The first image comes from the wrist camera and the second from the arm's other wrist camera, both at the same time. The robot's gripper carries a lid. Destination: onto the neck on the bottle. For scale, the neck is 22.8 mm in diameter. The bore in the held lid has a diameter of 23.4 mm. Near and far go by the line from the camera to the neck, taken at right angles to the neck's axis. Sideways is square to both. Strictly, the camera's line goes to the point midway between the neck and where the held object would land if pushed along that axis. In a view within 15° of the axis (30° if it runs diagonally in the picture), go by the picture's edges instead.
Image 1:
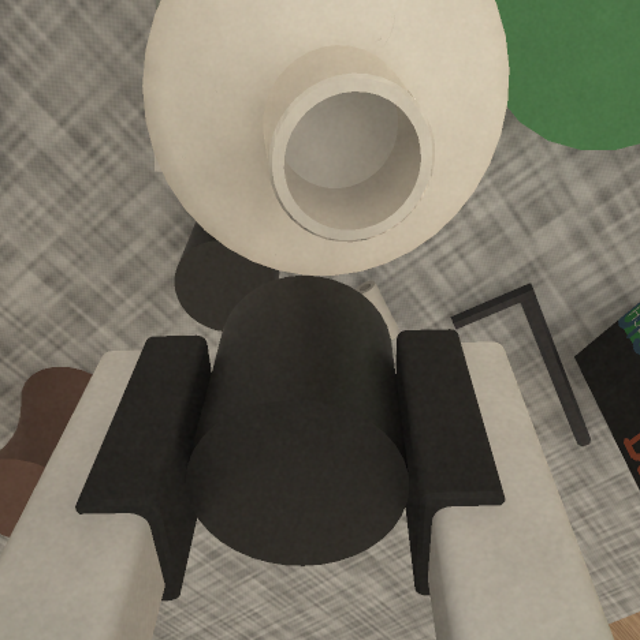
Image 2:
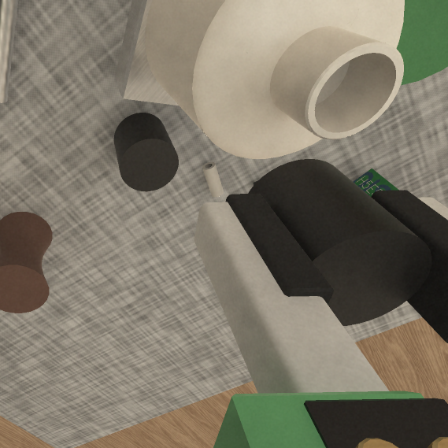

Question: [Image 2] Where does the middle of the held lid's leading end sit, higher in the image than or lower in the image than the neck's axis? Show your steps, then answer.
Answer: Leading end at (291, 203), neck at (354, 95)
Gap along the axis ≈ 3.0 mm
Pushed straight on, it lands at (285, 197)
Its miss has a component of 123.9 px toward the bottom of the picture
Scale that way ≈ 4.49 px/mm
Offset = 123.9 / 4.49 = 27.6 mm
Answer: lower

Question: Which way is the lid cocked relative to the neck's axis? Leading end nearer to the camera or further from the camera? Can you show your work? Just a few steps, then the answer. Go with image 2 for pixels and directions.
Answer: If it were straight, the lid would be seen about 49° from end-on
It's seen about 42° from end-on
Its back end leans 49 - 42 = 7° nearer to the camera, so its leading end points further from the camera
Answer: further
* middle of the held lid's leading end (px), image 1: (306, 352)
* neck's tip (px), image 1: (353, 165)
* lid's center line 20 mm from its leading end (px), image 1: (301, 431)
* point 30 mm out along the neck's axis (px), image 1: (395, 266)
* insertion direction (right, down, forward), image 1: [-0.13, -0.62, 0.78]
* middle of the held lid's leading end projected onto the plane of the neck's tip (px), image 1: (304, 342)
